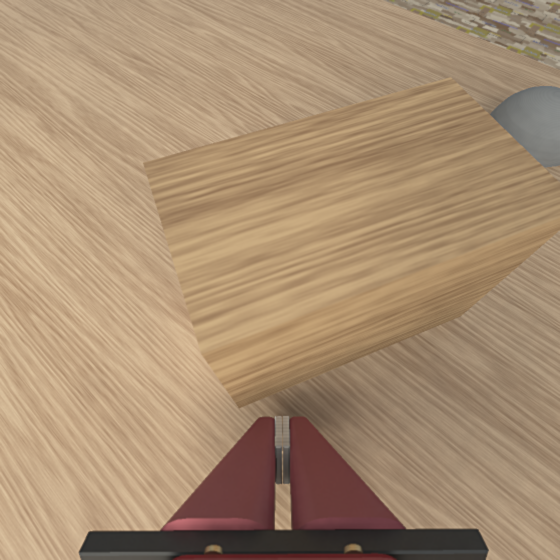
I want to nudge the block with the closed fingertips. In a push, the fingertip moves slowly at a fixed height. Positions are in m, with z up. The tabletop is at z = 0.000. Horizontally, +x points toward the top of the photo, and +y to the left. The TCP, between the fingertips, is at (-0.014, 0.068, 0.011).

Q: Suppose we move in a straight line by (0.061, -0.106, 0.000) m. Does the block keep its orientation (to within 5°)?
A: Yes

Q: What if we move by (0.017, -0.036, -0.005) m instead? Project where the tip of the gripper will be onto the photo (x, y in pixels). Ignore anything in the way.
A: (368, 390)

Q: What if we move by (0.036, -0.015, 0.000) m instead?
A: (316, 342)

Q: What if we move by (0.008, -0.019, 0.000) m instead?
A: (330, 410)

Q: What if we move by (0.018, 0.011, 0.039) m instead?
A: (244, 359)

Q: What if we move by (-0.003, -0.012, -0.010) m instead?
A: (311, 445)
